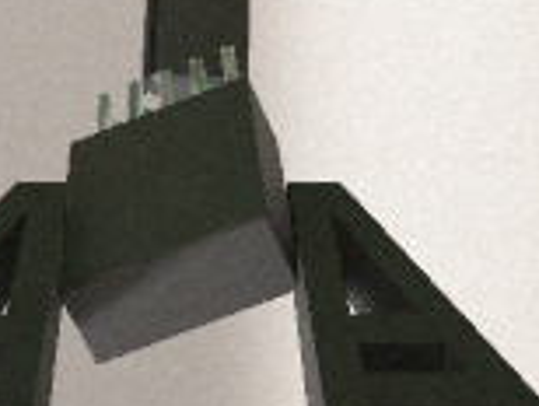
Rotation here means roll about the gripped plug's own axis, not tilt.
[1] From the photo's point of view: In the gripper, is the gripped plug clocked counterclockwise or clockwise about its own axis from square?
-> counterclockwise

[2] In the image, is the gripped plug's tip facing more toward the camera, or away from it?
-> away

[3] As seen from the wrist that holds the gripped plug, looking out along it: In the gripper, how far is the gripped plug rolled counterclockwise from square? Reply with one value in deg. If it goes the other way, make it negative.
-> +22.8

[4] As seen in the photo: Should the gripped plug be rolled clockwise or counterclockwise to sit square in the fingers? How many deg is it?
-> clockwise, 22.8°
